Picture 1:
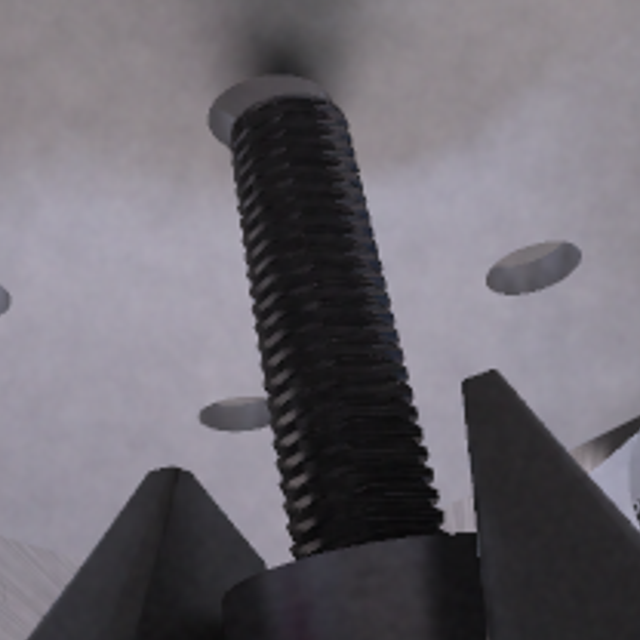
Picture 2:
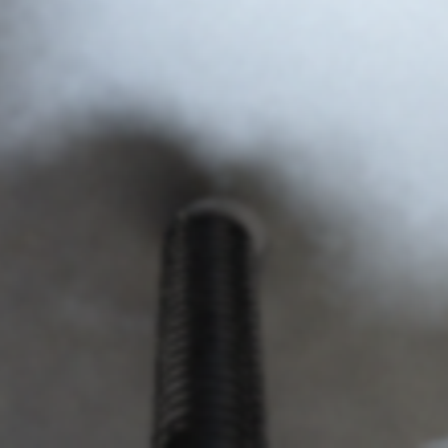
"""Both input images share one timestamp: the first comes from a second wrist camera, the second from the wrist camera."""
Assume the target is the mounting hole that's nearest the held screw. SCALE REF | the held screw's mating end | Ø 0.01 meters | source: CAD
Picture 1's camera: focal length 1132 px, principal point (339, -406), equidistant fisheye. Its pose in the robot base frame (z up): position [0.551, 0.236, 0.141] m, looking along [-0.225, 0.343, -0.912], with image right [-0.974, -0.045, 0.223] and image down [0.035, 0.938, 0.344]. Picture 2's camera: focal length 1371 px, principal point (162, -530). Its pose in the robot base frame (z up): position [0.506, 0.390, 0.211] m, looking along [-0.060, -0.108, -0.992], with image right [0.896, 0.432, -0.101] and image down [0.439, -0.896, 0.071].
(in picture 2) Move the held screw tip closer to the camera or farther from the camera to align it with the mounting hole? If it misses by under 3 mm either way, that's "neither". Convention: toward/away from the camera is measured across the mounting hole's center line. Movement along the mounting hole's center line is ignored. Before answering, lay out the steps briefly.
Picture 2: leading end at (208, 252), mounting hole at (219, 247)
Picture 1: leading end at (288, 129), mounting hole at (271, 116)
Let g be the gap along the axis, d the offset away from picture 2's camera, and s the offset to the right in picture 2
s ≈ -1.1 mm
In picture 2 it looks 0.4 mm out along the axis: 0.53 g + 0.85 d + 0.01 s = 0.4
In picture 1 it looks 1.3 mm out along the axis: 0.77 g - 0.6 d + 0.23 s = 1.3
Solving: g = 1.6 mm, d = -0.5 mm
Answer: neither
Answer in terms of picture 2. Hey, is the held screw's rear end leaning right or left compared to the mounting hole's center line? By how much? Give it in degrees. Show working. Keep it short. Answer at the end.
Leading end at (208, 252)
20 mm back along its center line: (209, 394)
If it were straight, that would be at (212, 393)
The difference has a component of 2.8 px left
At about 11.45 px/mm, that's 2.8 / 11.45 = 0.2 mm
Its rear end leans asin(0.2 / 20) = 1° that way, so its leading end points right
Answer: 1° left
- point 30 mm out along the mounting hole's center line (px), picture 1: (325, 440)
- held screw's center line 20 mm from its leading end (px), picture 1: (326, 333)
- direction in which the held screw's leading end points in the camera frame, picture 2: [0.03, -0.06, 1.00]
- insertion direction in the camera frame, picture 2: [0.02, -0.05, 1.00]
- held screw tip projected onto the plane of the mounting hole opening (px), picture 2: (208, 242)
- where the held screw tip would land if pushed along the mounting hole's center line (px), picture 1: (285, 115)
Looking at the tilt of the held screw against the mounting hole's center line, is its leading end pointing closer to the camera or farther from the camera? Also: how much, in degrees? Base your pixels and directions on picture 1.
1° farther
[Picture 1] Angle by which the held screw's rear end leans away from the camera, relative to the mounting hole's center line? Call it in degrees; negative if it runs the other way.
-1
